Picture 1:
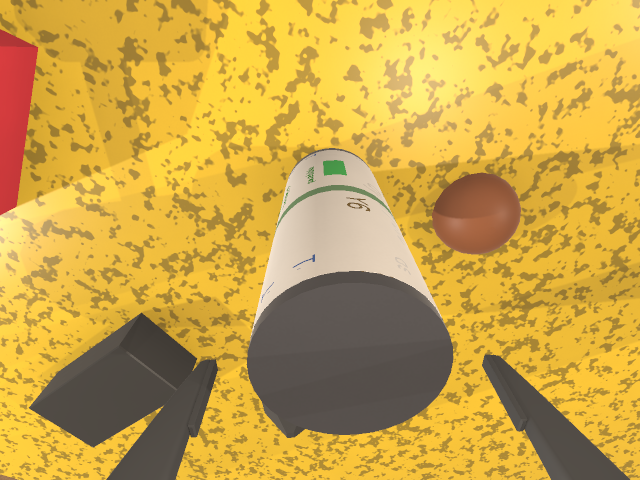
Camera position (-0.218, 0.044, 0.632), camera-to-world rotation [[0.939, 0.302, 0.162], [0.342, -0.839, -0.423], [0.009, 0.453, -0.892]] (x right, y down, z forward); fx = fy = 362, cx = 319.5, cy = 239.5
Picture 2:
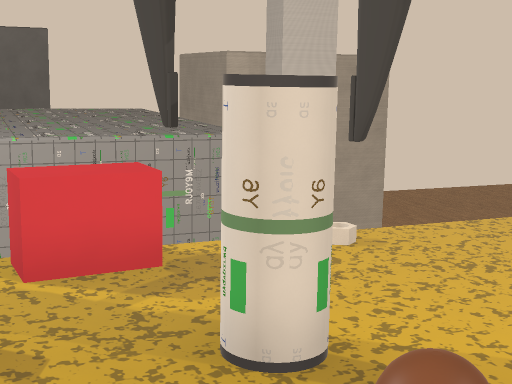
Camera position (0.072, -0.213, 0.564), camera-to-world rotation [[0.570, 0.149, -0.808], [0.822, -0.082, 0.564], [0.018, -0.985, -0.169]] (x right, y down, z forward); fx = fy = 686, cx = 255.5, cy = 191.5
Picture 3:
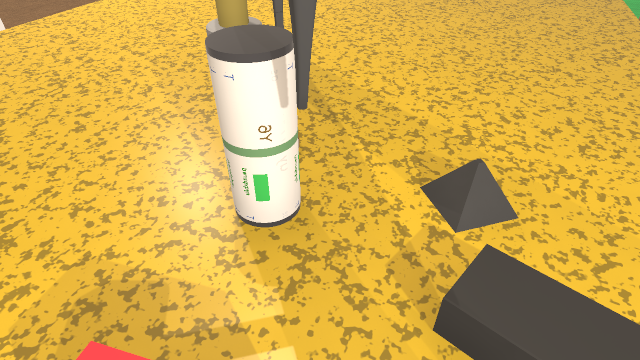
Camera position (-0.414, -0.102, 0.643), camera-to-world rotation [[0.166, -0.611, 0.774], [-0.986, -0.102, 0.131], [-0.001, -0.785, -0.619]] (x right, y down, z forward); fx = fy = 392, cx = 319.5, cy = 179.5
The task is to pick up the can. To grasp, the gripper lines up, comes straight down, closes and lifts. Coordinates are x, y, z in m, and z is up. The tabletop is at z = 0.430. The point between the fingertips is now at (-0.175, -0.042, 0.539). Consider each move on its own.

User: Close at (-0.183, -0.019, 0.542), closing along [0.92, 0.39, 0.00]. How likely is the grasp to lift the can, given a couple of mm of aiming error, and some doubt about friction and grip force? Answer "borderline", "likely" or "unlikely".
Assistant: likely

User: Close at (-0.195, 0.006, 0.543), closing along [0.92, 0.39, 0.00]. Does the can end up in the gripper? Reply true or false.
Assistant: false

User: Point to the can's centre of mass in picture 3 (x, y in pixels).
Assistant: (260, 133)

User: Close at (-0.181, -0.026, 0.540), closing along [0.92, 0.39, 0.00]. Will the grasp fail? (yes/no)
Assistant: no

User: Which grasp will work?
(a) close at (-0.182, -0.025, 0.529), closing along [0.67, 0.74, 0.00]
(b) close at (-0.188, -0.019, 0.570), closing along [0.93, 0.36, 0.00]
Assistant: (a)

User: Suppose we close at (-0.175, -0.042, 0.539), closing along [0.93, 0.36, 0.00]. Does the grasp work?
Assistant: No.

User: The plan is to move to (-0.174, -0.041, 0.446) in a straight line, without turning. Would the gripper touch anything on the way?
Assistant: Yes

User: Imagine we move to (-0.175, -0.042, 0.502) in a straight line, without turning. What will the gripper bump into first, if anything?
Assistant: Nothing

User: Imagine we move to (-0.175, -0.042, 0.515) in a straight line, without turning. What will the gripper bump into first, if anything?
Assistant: Nothing

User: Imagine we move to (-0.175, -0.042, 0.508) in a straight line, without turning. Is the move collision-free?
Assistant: Yes.
